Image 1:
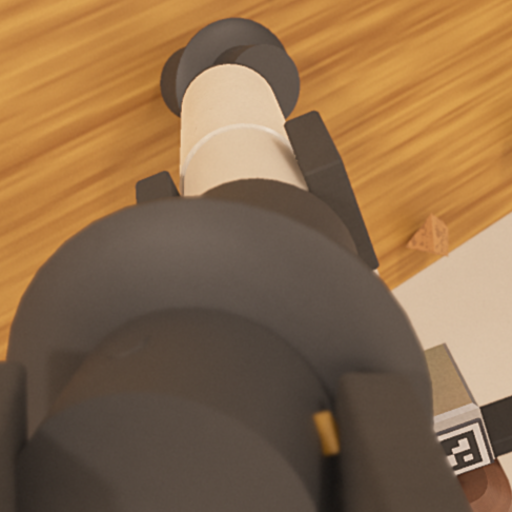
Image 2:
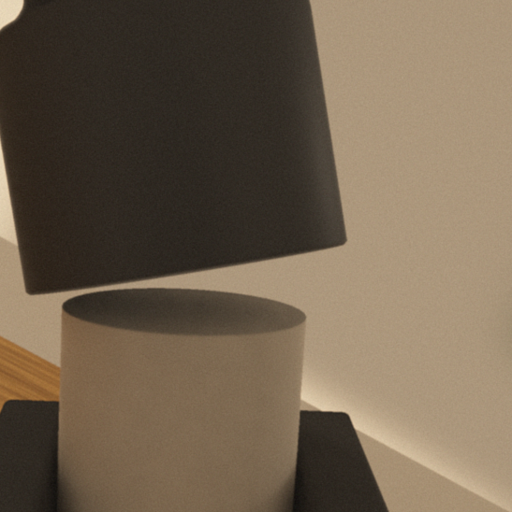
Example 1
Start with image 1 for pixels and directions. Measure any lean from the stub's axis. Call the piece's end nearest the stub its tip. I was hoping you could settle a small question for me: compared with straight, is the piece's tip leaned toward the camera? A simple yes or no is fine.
No
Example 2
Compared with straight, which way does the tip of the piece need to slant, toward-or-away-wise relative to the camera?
Toward the camera
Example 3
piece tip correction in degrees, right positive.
-13
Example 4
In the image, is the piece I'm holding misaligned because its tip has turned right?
Yes
